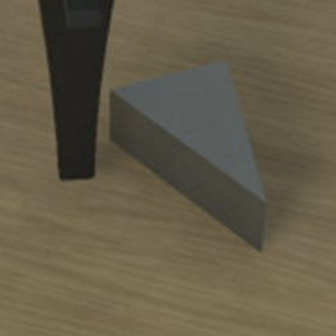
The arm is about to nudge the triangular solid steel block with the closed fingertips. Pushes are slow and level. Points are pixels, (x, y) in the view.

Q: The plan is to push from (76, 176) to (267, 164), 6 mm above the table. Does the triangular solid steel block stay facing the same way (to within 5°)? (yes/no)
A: no
